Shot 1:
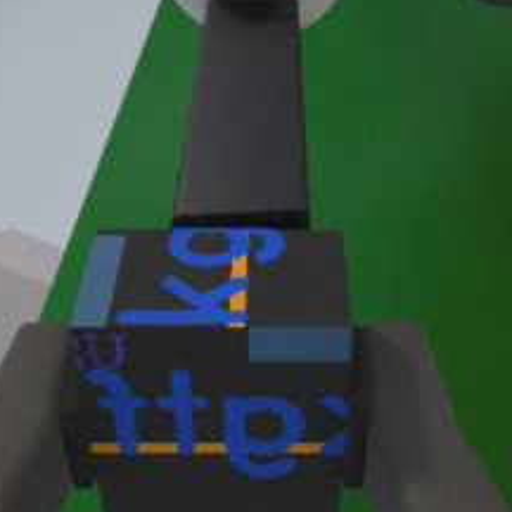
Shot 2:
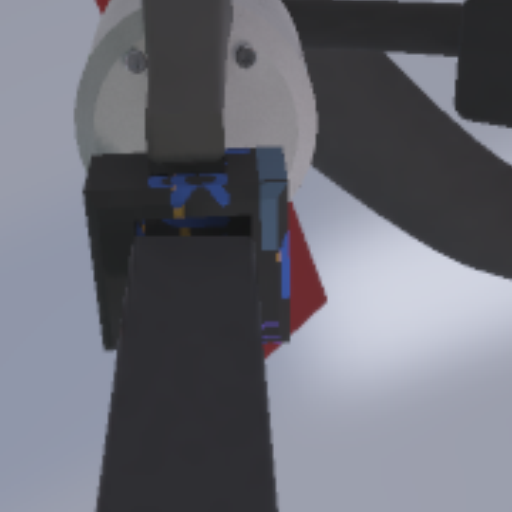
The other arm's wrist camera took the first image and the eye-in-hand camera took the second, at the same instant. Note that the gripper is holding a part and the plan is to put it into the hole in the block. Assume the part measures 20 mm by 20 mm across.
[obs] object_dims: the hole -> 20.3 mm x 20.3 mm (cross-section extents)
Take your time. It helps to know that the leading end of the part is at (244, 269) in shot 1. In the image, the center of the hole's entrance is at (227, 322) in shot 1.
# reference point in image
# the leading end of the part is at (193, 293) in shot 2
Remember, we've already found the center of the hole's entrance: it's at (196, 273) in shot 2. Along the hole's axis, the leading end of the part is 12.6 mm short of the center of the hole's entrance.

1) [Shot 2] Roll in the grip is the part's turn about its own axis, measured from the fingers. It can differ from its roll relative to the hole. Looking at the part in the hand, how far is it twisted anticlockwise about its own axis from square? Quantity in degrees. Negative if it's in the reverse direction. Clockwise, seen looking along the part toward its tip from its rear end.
-3
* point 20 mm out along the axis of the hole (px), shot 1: (233, 240)
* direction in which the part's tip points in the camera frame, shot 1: [0.01, 0.62, -0.79]

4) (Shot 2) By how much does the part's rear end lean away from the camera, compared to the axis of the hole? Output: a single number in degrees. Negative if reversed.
0
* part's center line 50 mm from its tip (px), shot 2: (190, 456)
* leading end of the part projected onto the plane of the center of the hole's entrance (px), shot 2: (194, 262)

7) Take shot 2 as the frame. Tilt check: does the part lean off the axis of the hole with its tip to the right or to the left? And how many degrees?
0°

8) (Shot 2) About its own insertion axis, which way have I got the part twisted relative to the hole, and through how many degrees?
Clockwise, through 3 degrees.
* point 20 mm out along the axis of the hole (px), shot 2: (195, 323)

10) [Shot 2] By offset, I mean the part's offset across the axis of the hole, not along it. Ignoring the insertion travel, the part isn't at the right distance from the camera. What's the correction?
Move it farther from the camera.

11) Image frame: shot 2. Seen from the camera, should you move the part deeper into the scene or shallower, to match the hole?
Deeper
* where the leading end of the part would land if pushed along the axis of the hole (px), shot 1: (242, 323)
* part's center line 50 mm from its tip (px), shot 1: (251, 115)
